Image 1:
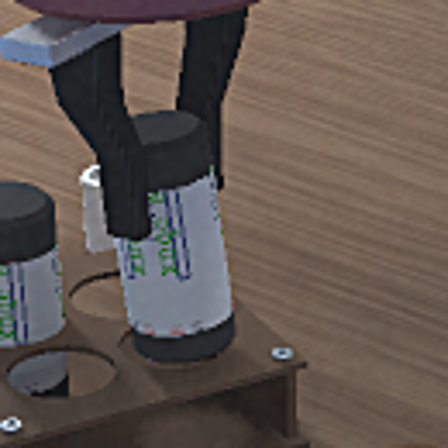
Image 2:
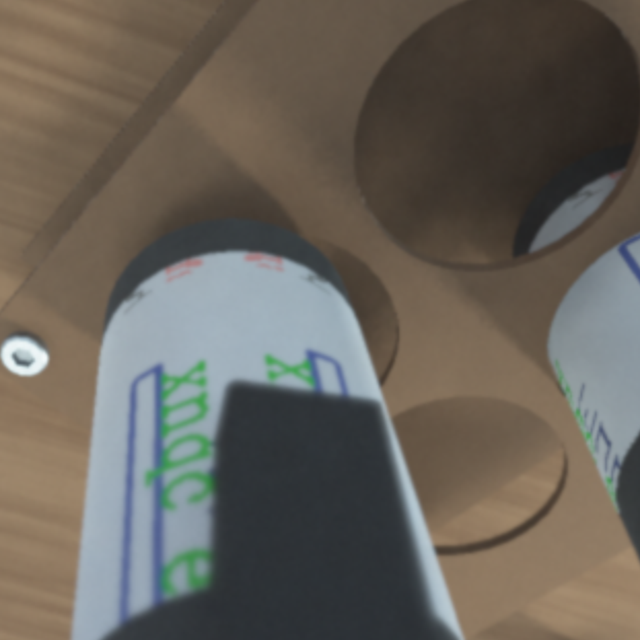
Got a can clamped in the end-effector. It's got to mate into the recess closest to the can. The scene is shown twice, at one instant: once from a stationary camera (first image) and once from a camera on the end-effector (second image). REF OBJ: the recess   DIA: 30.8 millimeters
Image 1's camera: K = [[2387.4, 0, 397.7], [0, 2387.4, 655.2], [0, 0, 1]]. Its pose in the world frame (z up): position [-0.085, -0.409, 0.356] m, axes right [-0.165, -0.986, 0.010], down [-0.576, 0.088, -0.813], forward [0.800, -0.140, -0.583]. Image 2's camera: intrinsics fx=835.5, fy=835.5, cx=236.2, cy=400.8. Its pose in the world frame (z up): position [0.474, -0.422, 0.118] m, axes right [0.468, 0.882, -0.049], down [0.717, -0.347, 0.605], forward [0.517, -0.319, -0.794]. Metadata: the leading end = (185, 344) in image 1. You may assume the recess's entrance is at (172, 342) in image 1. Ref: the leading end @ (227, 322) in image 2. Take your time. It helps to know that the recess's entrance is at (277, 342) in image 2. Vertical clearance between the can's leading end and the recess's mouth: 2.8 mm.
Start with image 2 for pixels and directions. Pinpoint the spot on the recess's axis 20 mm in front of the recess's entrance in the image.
(275, 444)
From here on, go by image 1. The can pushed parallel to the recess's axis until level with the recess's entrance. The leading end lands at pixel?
(186, 353)
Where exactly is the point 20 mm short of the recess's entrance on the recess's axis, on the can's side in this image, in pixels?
(169, 279)
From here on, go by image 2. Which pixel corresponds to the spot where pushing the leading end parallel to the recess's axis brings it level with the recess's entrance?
(228, 310)
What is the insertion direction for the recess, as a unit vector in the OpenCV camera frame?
[0.05, -0.61, 0.79]
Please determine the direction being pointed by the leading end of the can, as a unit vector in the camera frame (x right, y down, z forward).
[-0.07, -0.62, 0.78]
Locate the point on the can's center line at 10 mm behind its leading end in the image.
(232, 370)
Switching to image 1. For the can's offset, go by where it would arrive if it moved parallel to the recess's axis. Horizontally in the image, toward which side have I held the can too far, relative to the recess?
The right.
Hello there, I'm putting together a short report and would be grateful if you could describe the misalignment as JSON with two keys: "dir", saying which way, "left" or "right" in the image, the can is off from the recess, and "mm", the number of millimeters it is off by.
{"dir": "right", "mm": 4}
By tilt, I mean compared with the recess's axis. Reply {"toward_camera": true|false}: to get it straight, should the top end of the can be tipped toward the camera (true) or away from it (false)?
{"toward_camera": true}
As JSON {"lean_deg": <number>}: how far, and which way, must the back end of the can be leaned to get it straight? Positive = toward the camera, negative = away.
{"lean_deg": 4}
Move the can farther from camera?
Yes
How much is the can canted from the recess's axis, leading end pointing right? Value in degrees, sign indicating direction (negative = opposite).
6
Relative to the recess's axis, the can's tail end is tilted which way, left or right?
left
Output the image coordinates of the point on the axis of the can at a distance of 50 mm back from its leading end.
(159, 177)
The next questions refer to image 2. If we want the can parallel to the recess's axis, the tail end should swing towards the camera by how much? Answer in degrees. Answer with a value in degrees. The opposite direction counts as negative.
1
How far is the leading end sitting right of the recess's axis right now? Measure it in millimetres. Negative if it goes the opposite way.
-6
